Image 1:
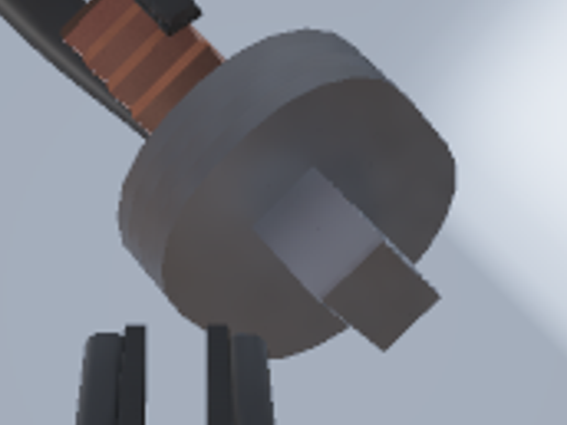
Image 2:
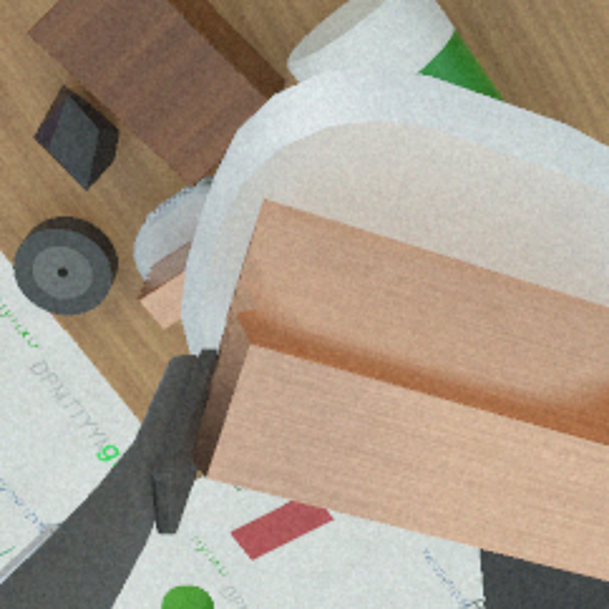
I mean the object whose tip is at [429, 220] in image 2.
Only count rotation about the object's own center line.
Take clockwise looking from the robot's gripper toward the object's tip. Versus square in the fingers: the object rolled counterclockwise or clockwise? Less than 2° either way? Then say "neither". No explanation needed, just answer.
Clockwise
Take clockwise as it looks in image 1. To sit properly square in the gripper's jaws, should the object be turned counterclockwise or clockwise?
Clockwise
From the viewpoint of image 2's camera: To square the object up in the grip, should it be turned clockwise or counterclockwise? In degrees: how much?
Counterclockwise, 19°
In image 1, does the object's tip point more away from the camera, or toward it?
Toward
